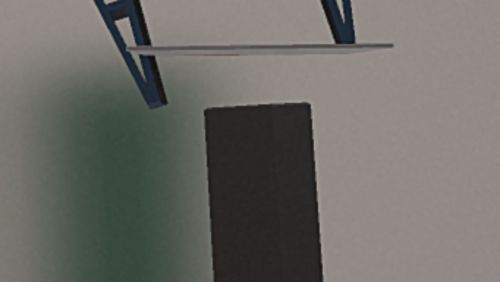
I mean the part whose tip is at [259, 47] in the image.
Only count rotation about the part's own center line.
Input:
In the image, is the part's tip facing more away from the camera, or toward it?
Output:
Toward

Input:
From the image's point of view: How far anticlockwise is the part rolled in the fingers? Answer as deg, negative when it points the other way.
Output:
-16
